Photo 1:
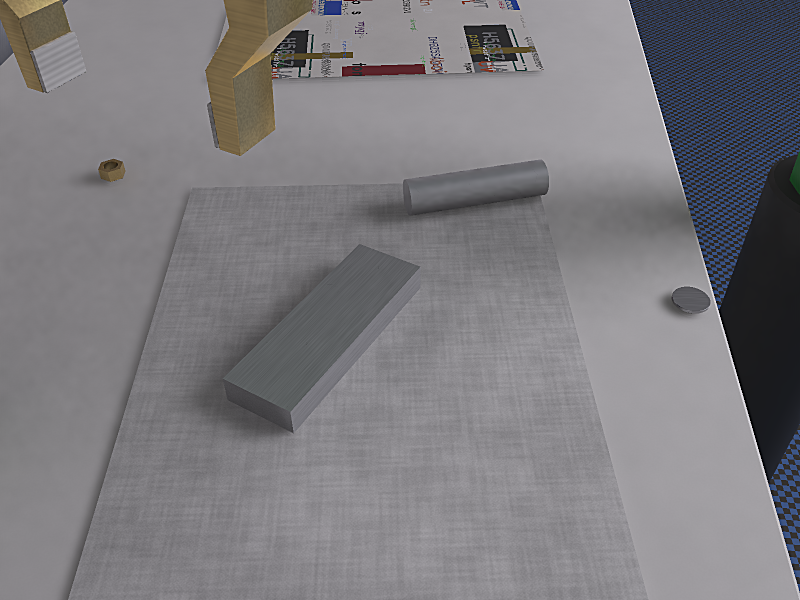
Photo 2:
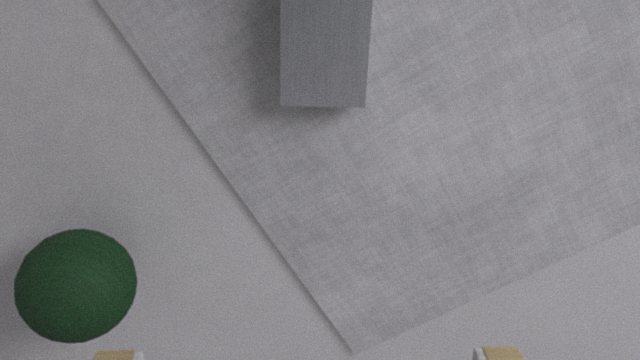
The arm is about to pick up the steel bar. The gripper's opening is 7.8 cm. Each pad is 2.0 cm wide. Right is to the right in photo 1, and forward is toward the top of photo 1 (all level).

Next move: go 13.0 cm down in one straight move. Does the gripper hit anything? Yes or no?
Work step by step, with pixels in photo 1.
Path of the gripper's tip: [146, 107] to [208, 358]
Height above the table: 18.7 cm to 5.6 cm
Nothing is in the way.
Answer: No
